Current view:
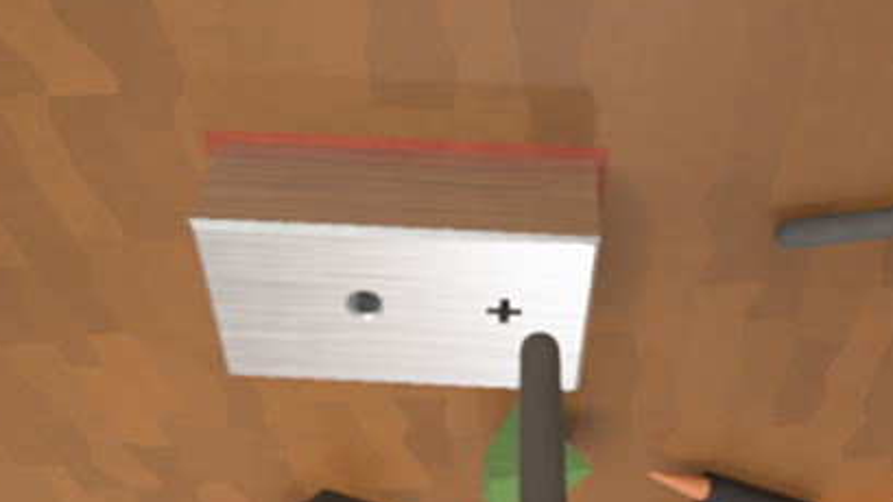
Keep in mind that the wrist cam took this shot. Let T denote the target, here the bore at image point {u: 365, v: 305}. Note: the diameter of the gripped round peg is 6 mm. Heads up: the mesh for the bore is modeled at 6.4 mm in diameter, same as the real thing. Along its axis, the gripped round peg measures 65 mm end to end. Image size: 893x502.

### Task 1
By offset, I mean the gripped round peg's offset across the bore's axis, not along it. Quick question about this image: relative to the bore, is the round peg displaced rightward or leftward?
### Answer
It's displaced rightward.
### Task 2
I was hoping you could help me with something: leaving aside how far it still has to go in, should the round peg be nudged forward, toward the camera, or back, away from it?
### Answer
back
